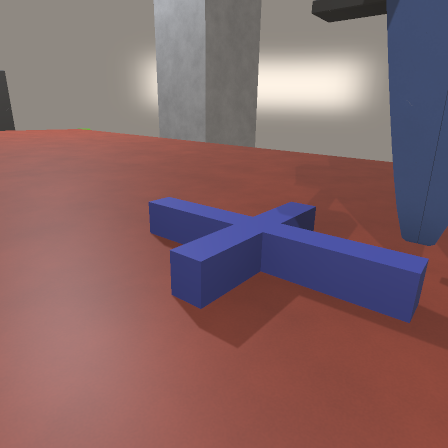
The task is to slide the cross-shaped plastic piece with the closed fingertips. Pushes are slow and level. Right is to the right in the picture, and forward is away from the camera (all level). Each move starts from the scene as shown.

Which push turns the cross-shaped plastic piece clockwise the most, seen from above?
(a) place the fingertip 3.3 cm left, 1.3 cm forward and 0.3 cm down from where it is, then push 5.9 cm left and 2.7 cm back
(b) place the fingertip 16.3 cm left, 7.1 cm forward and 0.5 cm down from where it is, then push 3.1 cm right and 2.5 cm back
(a)

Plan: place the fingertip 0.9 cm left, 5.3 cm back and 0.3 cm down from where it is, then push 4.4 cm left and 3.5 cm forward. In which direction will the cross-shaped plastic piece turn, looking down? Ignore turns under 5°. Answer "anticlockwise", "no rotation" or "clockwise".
no rotation

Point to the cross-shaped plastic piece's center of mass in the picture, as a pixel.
(256, 242)

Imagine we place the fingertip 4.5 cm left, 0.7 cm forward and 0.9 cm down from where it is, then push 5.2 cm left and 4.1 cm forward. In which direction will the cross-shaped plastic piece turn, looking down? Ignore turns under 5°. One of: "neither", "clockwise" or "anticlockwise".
anticlockwise

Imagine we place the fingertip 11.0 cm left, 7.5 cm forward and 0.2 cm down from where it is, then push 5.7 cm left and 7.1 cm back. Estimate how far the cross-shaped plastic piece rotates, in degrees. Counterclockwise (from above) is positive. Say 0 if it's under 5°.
41

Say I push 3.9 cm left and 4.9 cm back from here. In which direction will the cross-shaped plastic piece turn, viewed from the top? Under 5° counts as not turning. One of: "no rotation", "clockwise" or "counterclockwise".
clockwise

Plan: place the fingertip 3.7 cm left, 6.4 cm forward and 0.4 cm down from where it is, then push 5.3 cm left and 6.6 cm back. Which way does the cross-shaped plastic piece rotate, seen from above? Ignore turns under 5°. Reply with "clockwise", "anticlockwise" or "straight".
straight

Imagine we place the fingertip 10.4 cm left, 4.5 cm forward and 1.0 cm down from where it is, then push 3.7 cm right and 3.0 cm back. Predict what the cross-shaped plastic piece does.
It slides, and turns clockwise by about 15° (seen from above).

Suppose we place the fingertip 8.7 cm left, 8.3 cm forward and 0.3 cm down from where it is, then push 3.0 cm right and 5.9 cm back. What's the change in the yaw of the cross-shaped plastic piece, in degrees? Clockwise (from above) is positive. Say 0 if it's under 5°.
22

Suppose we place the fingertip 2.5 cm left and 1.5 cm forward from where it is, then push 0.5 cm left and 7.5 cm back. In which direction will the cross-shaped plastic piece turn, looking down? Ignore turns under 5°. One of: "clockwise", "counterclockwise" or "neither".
clockwise
